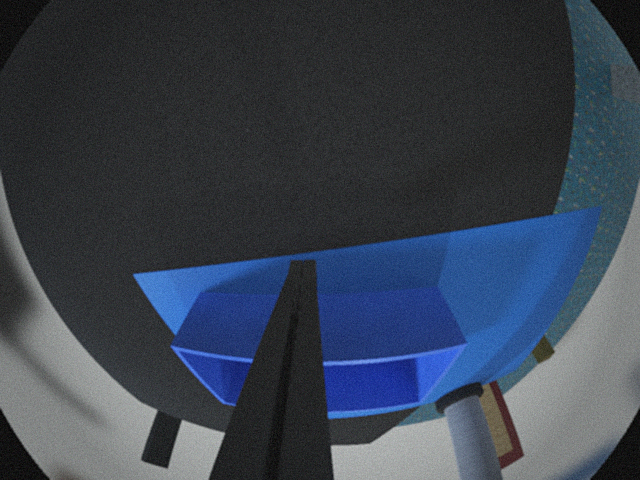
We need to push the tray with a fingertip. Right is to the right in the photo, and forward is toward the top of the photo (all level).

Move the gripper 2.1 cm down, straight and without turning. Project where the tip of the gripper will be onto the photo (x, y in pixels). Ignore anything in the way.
[307, 248]

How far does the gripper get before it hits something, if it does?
All the way

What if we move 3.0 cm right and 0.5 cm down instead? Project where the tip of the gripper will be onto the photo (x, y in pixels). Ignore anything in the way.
[368, 266]

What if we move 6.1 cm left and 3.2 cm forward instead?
[168, 210]
